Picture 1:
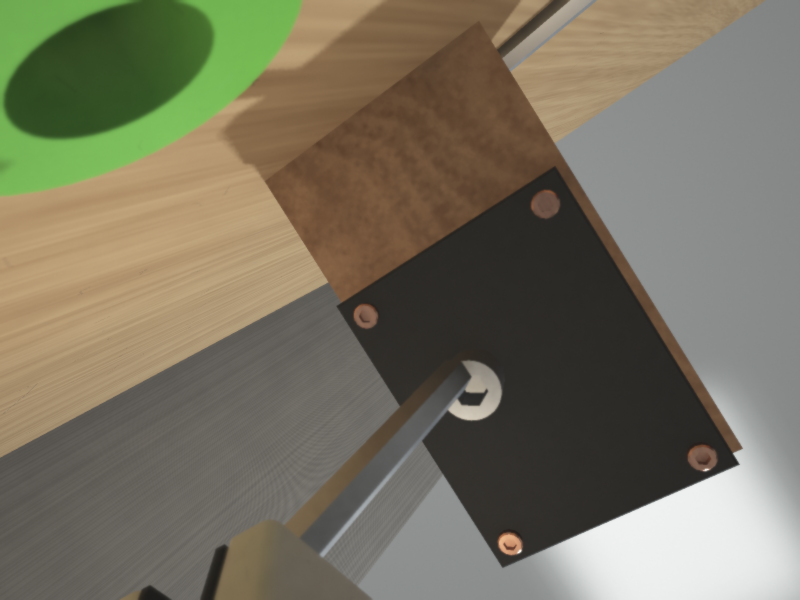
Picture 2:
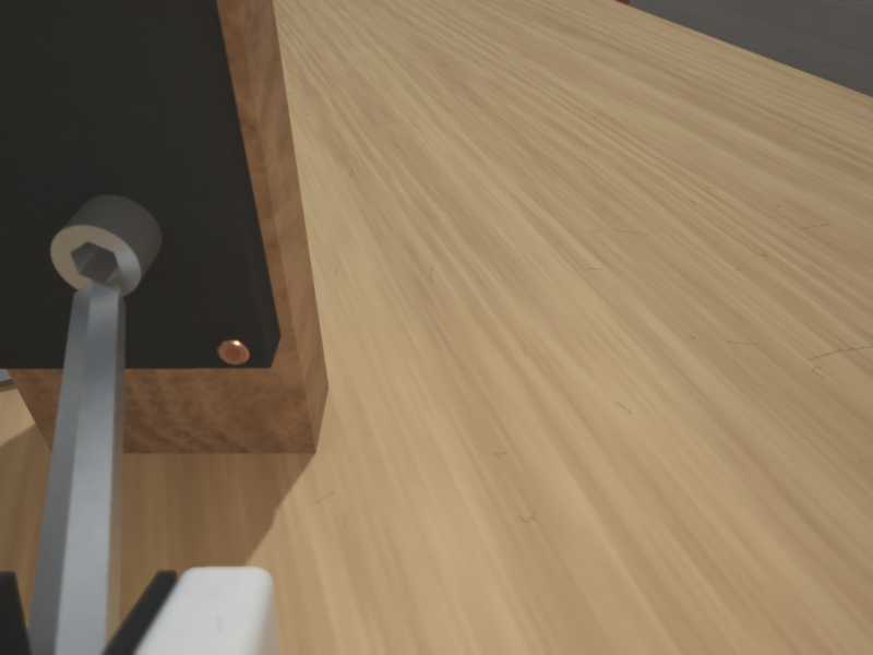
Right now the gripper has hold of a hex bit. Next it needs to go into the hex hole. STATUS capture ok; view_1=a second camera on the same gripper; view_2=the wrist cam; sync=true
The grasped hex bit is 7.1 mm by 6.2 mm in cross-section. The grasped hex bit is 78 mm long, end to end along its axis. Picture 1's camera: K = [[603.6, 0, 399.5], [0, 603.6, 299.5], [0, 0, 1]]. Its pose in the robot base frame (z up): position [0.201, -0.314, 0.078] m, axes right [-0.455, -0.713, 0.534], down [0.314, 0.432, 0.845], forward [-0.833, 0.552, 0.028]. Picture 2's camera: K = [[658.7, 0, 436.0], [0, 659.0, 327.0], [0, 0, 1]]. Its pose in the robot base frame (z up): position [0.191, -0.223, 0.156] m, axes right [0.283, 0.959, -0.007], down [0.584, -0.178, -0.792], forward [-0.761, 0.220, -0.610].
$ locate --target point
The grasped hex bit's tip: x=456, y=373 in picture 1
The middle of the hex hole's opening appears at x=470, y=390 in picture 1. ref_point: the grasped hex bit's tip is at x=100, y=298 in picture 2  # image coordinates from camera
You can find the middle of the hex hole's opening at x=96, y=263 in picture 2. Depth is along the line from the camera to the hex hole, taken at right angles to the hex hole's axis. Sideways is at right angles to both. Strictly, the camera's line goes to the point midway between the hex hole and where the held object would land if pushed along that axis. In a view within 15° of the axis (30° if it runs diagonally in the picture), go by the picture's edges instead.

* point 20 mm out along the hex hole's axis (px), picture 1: x=456, y=427
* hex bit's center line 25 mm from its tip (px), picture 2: x=92, y=405
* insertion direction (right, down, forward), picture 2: [0.00, -0.61, 0.79]
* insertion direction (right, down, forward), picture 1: [0.23, -0.18, 0.96]
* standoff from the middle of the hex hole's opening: 2.1 mm
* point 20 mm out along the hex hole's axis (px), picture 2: x=29, y=349
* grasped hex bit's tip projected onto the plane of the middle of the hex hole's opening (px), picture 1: x=457, y=370

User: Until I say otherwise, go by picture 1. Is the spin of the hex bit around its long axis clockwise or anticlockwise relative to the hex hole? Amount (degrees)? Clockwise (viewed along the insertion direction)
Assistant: anticlockwise, 0.6°

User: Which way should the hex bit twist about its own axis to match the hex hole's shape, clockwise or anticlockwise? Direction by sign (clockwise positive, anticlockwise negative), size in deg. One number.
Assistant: +0.6

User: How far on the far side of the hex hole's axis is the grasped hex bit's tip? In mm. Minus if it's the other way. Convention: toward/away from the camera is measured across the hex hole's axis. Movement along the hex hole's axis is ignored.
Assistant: -2.9

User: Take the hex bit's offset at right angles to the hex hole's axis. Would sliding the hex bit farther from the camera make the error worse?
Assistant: No

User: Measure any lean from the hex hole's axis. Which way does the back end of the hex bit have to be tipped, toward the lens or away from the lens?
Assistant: Toward the lens

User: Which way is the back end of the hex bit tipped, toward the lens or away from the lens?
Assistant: Away from the lens
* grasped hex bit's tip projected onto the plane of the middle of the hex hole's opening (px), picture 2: x=105, y=290
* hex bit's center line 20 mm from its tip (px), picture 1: x=408, y=426

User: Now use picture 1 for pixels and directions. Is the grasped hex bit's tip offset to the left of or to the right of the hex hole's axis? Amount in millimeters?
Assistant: left, 3.8 mm

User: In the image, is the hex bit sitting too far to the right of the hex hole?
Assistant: No

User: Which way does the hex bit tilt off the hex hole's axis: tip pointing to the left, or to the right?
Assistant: right

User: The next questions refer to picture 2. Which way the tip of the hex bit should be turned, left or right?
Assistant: It should be turned to the right.
